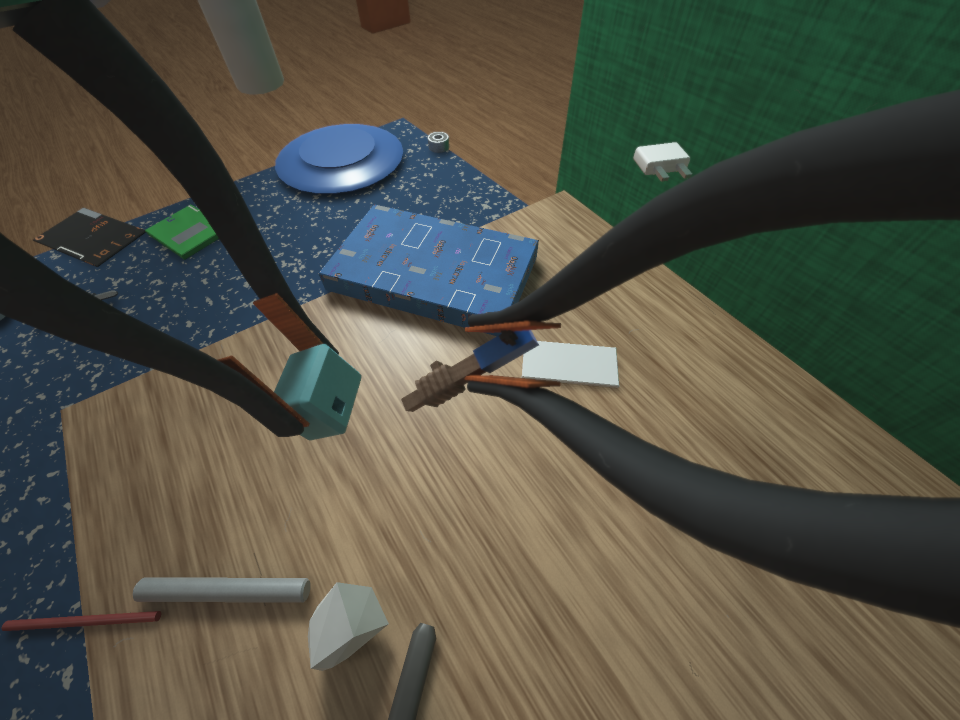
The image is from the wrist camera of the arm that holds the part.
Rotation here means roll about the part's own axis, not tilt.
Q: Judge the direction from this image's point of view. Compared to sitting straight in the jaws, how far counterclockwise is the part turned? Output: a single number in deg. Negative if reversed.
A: -13
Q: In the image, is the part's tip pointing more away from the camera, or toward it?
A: Away
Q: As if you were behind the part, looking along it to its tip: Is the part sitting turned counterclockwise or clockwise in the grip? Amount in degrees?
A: 13° clockwise
